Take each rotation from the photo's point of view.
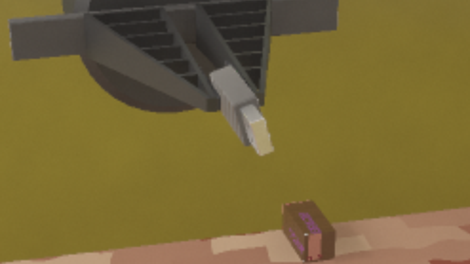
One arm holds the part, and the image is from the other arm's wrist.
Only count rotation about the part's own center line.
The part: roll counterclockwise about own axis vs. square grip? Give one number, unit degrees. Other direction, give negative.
16
